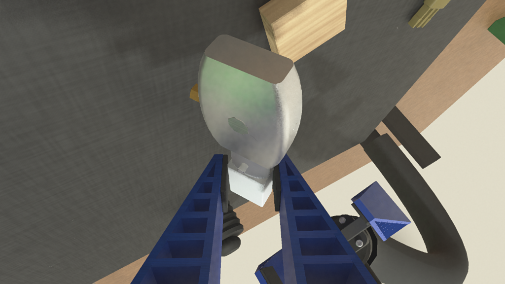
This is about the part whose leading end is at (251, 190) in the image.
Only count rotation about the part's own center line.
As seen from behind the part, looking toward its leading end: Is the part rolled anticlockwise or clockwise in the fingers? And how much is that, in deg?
31 degrees clockwise
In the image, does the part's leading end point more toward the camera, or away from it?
Away
